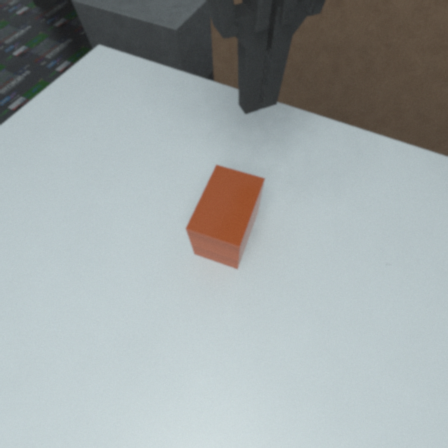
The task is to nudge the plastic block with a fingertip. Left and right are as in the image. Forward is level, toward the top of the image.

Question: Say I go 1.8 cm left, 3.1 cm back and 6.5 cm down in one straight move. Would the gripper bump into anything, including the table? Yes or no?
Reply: Yes
